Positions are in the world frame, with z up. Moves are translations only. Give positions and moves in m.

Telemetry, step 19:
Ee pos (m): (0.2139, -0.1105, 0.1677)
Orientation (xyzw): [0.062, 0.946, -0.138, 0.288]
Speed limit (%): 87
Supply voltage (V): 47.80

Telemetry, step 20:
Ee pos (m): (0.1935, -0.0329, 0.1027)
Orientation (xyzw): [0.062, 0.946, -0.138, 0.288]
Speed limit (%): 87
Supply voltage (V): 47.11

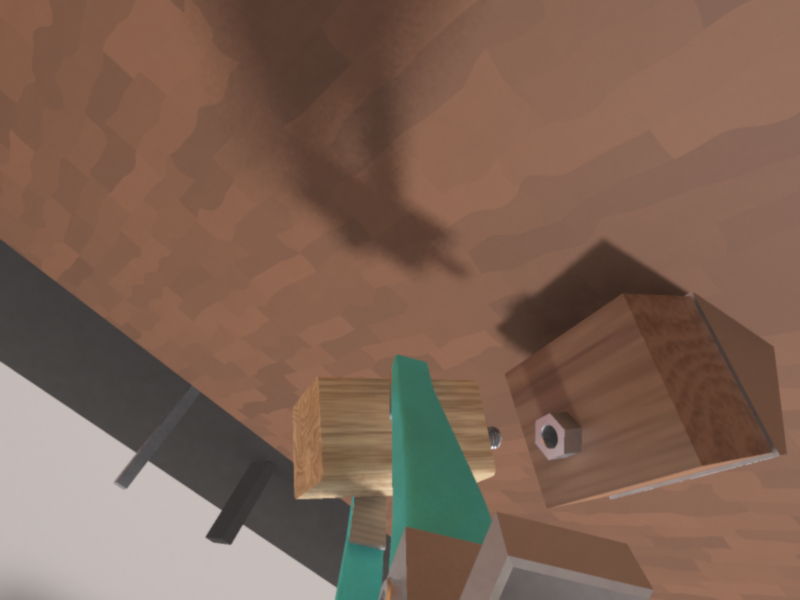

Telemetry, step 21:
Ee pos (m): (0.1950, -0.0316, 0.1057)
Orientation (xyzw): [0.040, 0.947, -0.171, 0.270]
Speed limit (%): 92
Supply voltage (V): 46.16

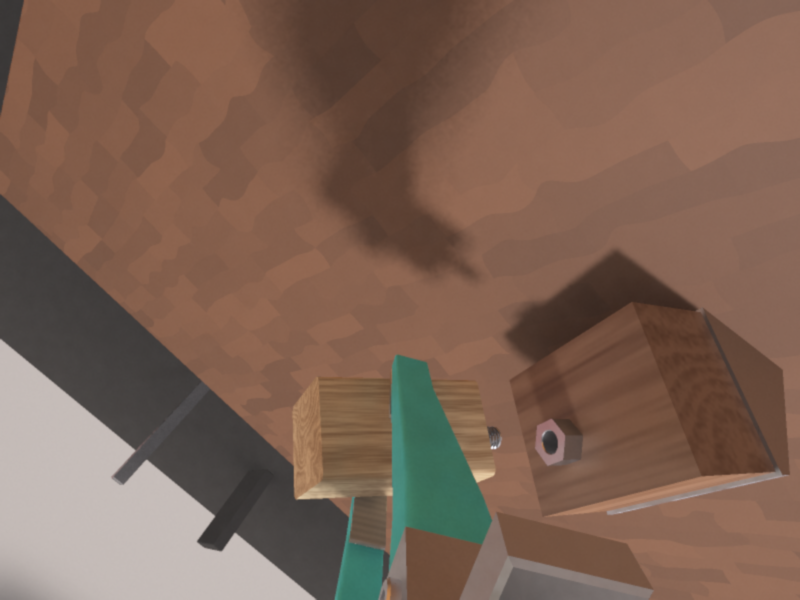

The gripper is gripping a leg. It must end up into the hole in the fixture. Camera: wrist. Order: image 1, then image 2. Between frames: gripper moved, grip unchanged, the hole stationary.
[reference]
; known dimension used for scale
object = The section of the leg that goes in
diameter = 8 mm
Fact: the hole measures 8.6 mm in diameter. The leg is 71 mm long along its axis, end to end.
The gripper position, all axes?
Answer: (0.1950, -0.0316, 0.1057)
